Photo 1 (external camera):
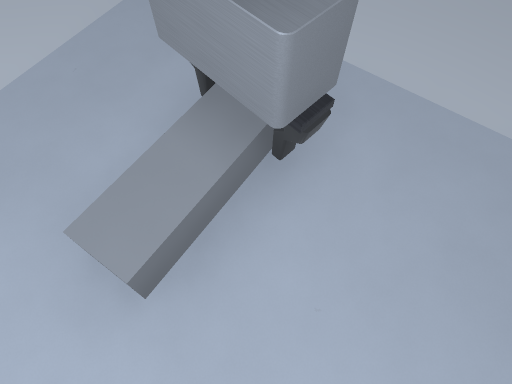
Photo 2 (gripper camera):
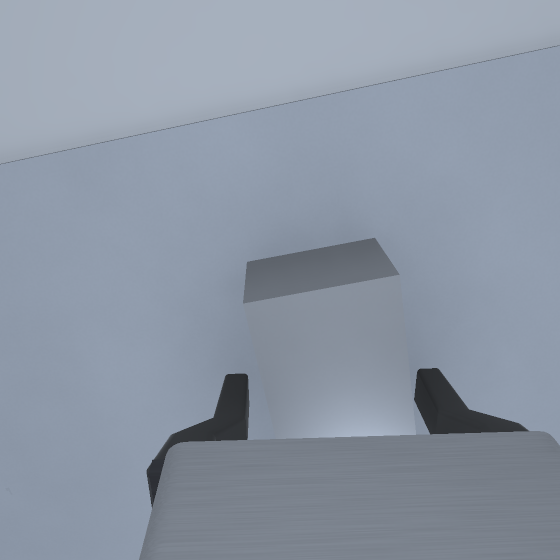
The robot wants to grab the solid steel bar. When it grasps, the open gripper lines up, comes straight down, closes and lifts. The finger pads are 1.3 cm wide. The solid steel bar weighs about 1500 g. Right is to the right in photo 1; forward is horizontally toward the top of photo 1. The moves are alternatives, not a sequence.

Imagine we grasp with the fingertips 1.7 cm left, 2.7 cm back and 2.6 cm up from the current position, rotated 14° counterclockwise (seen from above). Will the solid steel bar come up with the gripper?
No.

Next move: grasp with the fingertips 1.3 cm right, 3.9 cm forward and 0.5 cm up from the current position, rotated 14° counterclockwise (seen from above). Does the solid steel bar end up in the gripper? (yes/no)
no

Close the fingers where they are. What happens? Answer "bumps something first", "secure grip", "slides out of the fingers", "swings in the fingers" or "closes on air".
swings in the fingers

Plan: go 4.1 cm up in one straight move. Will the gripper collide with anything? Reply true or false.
false

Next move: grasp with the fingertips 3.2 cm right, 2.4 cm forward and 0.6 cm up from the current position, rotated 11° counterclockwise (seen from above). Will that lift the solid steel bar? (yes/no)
no
